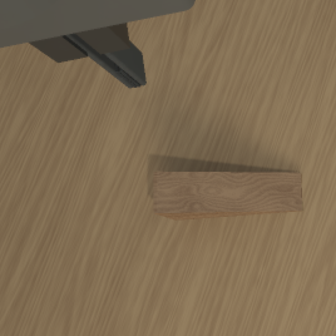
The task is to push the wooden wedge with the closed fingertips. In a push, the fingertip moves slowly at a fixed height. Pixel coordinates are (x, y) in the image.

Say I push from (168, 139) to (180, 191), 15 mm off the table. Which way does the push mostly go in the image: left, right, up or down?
down

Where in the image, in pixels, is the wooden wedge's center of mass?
(214, 195)

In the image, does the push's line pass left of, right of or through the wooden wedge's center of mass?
Left of it

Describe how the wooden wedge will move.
It slides, and turns counterclockwise by about 20° (seen from above).
